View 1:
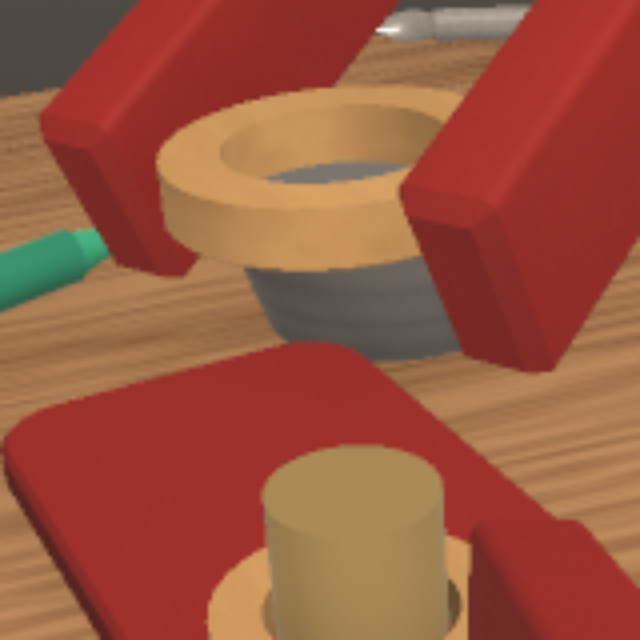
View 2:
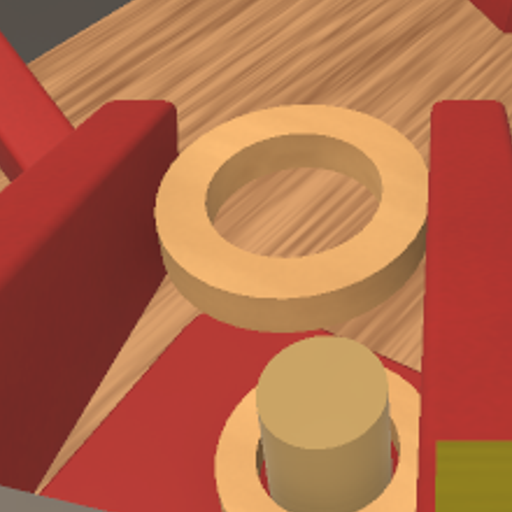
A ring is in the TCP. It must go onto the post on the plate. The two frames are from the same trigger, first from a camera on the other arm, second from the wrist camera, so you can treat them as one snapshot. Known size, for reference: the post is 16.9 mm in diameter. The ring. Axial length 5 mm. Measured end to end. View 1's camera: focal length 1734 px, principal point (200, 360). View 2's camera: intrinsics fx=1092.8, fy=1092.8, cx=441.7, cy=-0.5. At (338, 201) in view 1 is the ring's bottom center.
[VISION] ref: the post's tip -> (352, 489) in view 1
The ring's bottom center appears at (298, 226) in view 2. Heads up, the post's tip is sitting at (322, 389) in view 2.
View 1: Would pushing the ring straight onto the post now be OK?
Yes. It's lined up and straight, so guide it straight on.
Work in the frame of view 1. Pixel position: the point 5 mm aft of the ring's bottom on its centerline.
(333, 146)
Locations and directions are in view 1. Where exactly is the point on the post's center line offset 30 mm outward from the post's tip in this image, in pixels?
(329, 189)
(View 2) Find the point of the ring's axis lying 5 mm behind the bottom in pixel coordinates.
(294, 194)
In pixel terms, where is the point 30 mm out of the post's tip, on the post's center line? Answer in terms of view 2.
(306, 222)
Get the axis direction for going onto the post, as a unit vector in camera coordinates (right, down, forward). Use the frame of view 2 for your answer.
[0.00, 0.83, 0.56]
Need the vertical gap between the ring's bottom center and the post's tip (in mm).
29.2
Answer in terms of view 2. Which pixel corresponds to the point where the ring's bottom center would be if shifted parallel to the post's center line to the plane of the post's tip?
(314, 388)
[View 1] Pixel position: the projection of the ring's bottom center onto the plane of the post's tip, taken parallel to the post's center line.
(359, 493)
